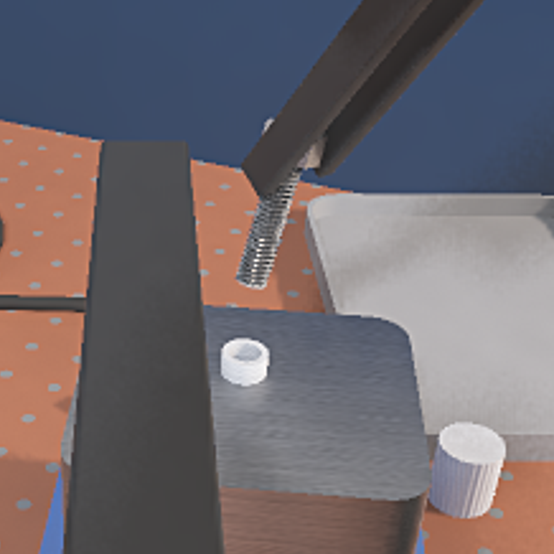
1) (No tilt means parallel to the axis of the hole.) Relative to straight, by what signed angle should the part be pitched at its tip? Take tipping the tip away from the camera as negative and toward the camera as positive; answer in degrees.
-12°
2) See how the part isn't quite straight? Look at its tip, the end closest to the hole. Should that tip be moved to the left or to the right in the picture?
Right
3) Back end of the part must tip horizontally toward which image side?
Left
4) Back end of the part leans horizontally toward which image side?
Right
